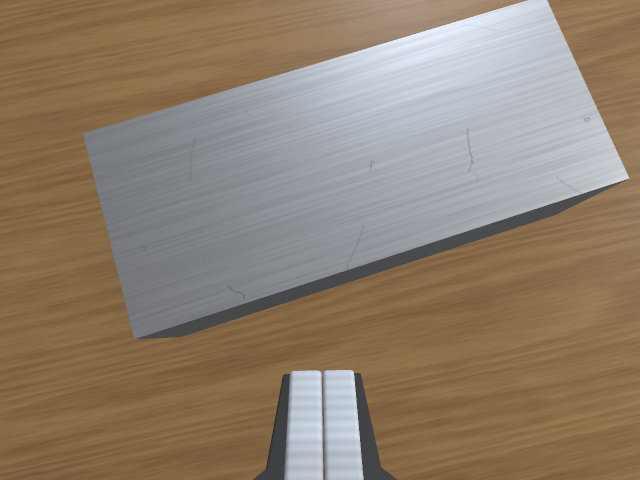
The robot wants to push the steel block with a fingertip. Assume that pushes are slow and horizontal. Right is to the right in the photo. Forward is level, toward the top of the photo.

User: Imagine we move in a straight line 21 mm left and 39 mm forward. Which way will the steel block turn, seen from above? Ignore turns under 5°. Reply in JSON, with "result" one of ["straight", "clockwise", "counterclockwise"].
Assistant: {"result": "clockwise"}
